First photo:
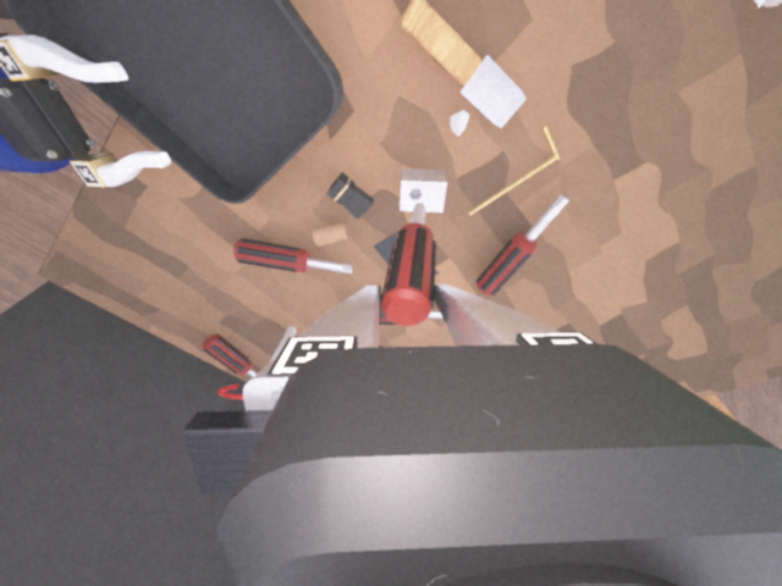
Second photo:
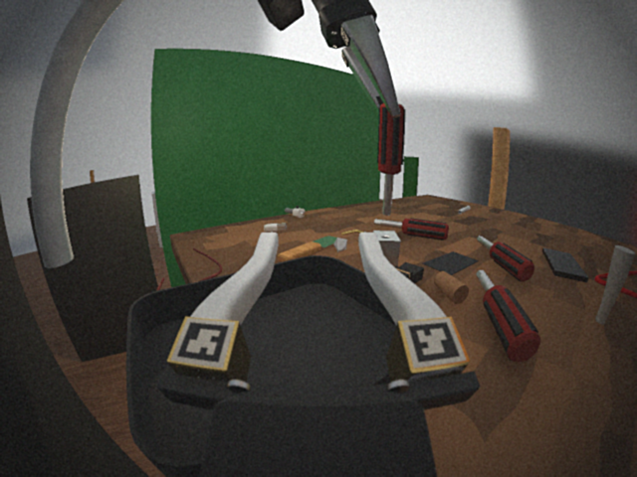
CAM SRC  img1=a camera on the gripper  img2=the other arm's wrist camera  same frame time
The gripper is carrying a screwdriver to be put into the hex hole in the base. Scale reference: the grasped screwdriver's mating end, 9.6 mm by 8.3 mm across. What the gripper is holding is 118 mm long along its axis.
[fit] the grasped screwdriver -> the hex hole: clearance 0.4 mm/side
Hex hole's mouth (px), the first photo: (415,194)
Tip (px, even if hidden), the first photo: (419,207)
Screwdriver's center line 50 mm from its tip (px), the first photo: (415,240)
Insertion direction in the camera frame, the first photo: [0.02, -0.65, 0.76]
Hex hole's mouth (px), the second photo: (385,237)
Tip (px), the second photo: (386,214)
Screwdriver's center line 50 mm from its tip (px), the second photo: (389,169)
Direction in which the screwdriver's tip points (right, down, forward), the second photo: [0.01, 0.91, 0.41]
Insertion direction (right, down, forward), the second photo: [0.00, 0.95, 0.31]
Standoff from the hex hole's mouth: 25.1 mm
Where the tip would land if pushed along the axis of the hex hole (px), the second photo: (385,236)
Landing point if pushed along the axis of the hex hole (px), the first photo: (418,194)

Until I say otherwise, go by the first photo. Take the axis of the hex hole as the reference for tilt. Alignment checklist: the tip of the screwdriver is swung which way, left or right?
right

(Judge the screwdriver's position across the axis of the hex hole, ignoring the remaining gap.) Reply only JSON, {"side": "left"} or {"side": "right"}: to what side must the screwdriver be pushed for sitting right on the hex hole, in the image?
{"side": "left"}

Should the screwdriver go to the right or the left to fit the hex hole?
It should go to the left.

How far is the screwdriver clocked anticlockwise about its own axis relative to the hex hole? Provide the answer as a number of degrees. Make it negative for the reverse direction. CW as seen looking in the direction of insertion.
5

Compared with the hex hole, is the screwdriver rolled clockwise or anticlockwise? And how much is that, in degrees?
Anticlockwise, 5°

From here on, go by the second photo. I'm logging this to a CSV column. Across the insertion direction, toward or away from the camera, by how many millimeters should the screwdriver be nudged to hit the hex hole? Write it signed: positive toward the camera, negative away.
2.0

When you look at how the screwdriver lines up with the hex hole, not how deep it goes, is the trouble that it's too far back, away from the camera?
Yes
